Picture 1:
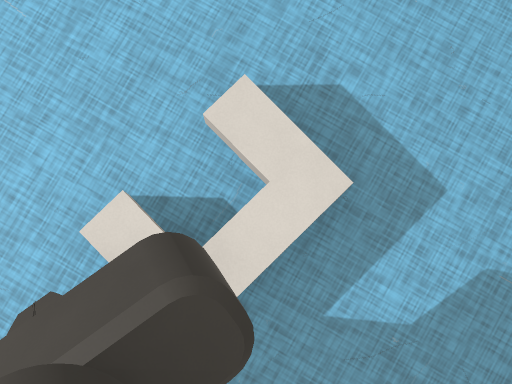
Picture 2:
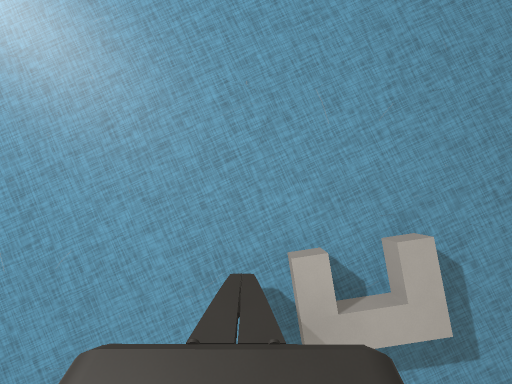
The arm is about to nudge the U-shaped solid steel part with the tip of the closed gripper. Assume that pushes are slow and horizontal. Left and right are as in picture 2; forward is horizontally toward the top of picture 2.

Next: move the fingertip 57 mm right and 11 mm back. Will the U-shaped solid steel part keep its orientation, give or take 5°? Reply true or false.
true

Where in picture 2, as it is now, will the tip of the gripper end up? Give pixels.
(329, 292)
